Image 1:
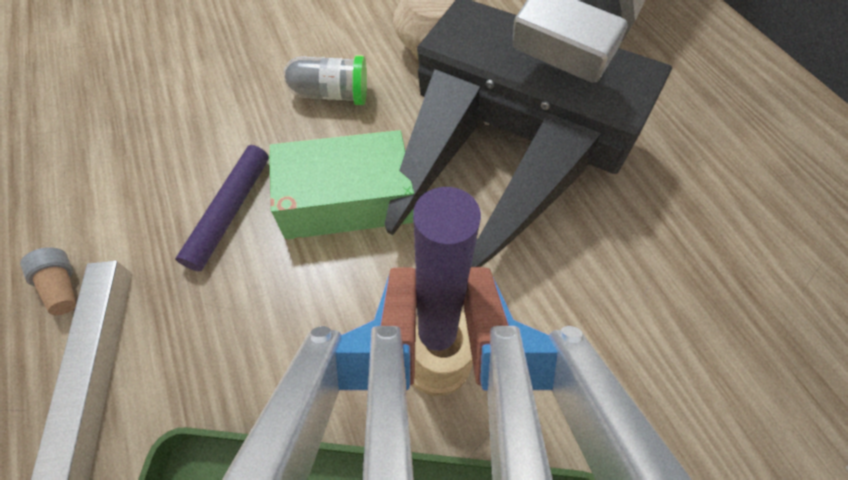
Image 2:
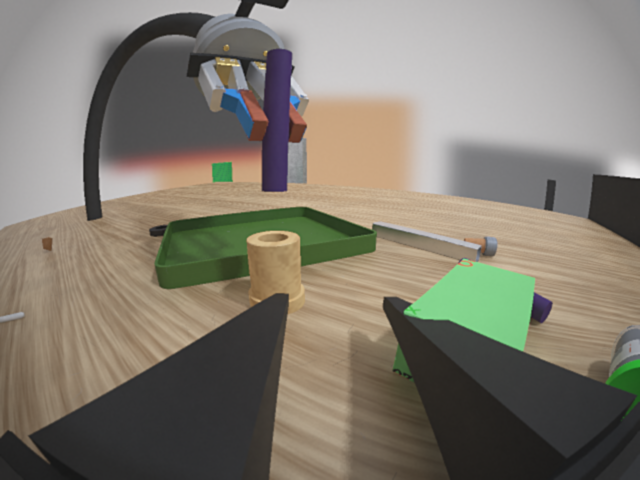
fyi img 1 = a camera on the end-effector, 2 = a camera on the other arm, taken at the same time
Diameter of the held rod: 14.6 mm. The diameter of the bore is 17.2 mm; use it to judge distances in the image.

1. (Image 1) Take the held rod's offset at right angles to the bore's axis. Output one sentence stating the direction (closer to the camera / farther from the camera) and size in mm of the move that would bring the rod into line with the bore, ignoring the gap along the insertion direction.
Move it 5.9 mm farther from the camera.
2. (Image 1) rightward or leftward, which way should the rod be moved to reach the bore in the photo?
rightward
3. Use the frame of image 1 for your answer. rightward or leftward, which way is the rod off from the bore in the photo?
leftward
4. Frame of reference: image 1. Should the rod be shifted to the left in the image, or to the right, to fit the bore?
It should be shifted to the right.
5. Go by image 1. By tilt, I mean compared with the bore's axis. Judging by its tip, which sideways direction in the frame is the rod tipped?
Right
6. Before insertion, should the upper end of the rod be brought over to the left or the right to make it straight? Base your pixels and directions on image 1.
right
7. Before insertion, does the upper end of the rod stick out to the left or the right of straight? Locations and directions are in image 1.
left
